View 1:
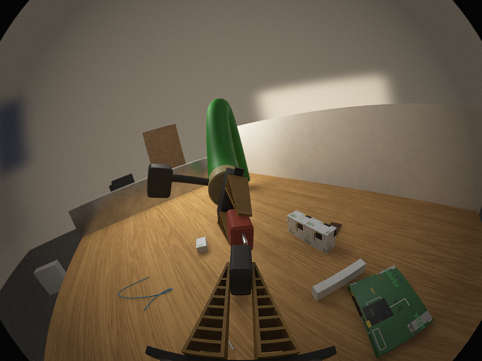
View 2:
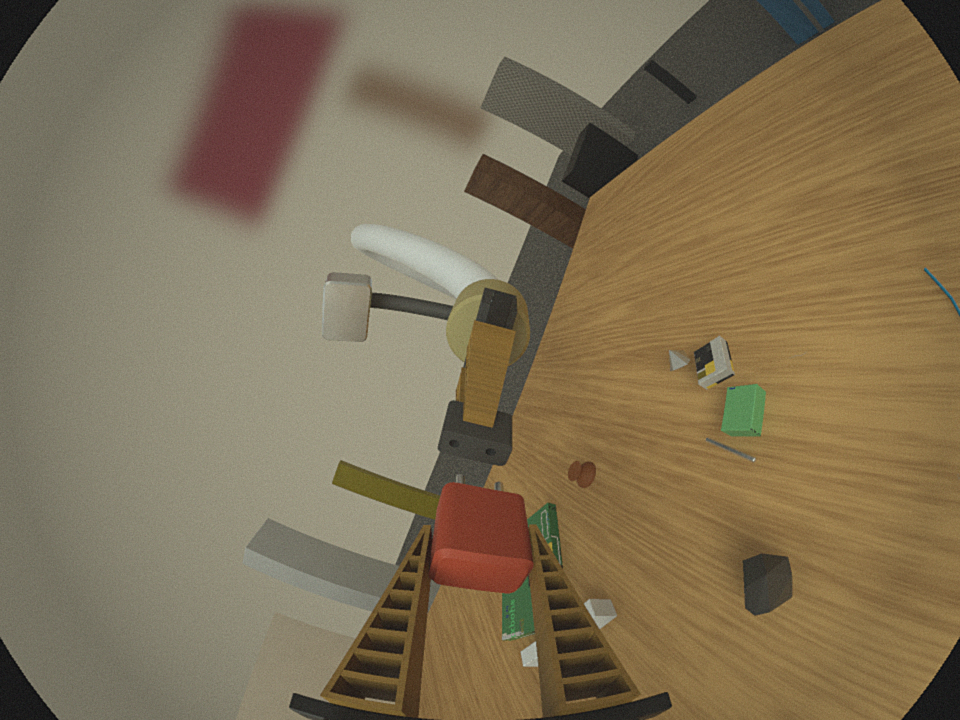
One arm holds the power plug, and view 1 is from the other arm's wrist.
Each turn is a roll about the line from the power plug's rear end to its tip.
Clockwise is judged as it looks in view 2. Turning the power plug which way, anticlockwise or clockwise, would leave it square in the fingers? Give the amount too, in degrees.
anticlockwise, 15°
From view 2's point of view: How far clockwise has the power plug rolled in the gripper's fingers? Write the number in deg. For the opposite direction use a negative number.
15
